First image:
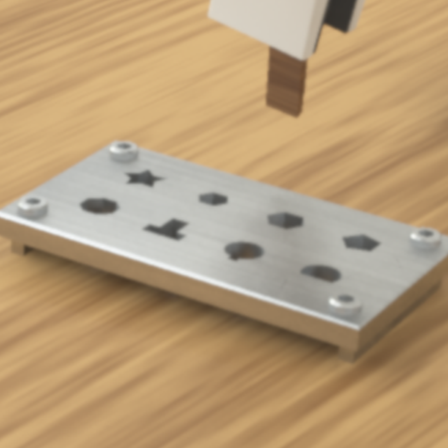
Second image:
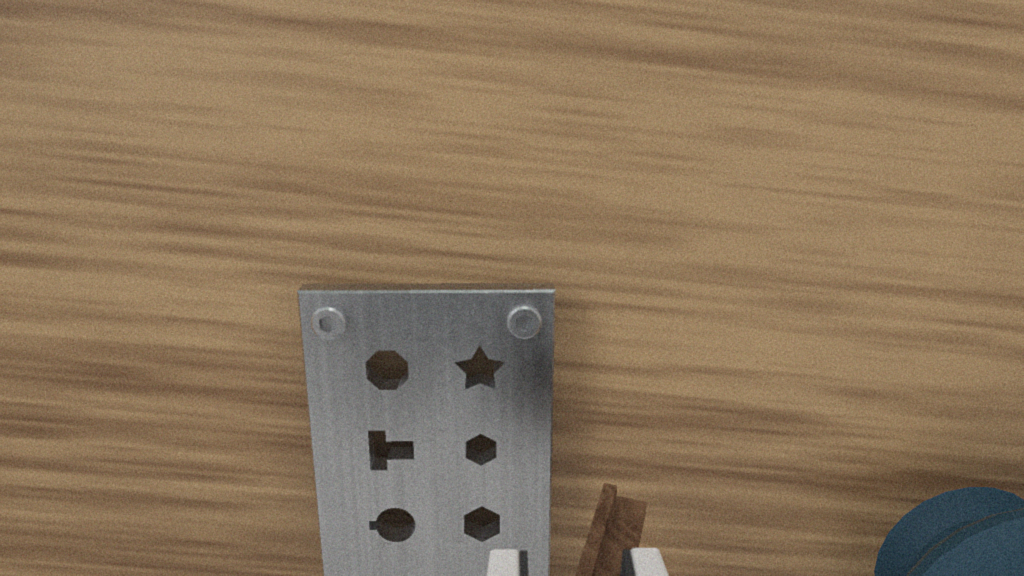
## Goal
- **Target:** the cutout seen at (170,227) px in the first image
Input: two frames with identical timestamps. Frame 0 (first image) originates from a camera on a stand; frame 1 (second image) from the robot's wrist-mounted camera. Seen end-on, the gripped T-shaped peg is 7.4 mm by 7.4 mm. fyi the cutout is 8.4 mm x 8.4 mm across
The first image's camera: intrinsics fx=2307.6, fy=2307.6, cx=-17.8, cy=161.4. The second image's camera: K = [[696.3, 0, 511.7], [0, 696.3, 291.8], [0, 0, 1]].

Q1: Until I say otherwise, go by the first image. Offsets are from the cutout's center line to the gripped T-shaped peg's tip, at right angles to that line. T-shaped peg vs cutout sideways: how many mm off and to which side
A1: 21.6 mm, right

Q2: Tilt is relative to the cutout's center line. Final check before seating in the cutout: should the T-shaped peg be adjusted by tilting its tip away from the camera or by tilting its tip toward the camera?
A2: It should be adjusted by tilting its tip 21° toward the camera.

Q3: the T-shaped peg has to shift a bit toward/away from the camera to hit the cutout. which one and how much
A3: toward, 36.0 mm

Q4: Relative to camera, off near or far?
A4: Far

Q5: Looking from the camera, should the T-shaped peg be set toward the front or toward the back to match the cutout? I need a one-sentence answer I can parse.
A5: It should be set toward the front.
